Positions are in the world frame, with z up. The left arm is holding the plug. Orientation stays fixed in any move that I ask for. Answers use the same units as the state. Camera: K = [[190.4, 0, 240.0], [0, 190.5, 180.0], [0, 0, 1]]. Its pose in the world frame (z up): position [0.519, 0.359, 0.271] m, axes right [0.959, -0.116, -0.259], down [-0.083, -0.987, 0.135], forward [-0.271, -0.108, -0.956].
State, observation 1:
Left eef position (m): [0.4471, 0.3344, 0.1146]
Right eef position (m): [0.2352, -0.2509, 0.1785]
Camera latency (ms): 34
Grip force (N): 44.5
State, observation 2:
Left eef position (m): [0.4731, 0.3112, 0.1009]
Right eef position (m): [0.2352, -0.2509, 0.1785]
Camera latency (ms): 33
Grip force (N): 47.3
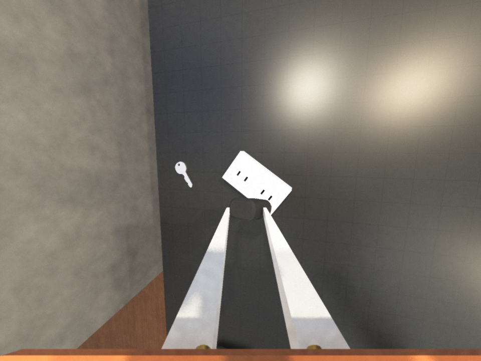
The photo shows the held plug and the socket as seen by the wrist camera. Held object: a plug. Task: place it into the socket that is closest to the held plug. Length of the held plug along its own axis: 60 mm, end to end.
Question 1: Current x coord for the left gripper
0.4731

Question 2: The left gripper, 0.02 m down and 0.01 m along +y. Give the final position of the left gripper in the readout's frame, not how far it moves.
[0.4731, 0.3212, 0.0809]
